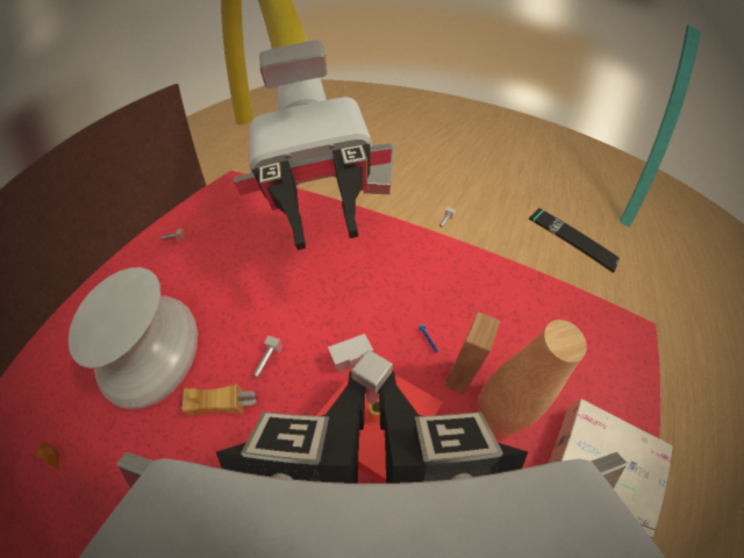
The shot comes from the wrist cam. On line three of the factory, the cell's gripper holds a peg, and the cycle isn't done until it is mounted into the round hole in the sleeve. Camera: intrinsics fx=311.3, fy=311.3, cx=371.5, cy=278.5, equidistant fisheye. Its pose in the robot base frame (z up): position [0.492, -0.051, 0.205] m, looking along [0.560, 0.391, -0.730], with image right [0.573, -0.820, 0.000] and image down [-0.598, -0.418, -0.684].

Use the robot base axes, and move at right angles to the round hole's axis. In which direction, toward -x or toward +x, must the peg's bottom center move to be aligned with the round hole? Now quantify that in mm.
+x, 6.7 mm

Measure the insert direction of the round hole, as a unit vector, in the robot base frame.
[0.00, 0.00, -1.00]

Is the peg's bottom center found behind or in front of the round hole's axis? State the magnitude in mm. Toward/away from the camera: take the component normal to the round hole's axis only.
in front, 6.2 mm

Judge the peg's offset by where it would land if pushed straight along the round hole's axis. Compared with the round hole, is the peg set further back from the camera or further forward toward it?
Further forward

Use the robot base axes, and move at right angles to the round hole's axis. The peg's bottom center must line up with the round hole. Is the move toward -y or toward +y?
+y

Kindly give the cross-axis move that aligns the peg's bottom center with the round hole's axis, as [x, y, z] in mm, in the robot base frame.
[6.7, 1.2, 0.0]

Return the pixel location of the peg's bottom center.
(371, 400)

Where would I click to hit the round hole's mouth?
(377, 407)

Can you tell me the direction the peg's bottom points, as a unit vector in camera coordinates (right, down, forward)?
[0.00, 0.68, 0.73]

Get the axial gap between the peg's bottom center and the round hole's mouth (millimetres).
26.1 mm

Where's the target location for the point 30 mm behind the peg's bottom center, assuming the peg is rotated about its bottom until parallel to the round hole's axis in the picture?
(371, 370)

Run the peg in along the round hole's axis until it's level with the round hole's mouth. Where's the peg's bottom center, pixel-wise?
(371, 418)
